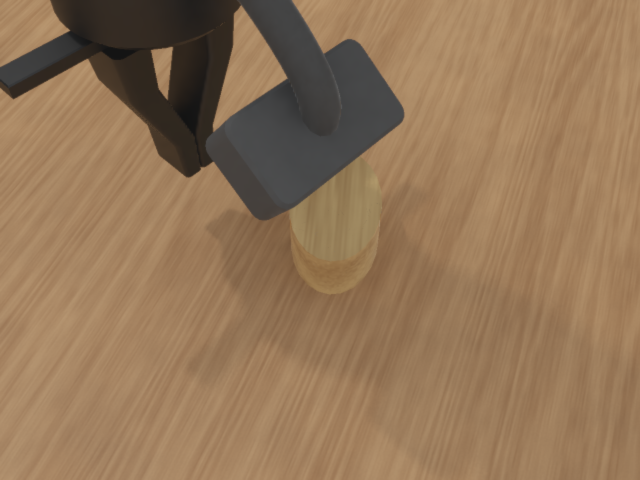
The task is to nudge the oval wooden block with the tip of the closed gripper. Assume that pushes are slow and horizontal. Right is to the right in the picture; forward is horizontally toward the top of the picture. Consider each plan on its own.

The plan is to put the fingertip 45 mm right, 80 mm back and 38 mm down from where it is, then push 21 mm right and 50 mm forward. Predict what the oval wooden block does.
It slides along with almost no turn.

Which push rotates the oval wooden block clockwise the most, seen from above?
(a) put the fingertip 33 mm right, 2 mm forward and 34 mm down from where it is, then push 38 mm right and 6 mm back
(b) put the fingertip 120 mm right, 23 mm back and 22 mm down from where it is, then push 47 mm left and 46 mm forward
(a)

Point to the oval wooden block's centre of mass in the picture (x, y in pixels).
[335, 219]
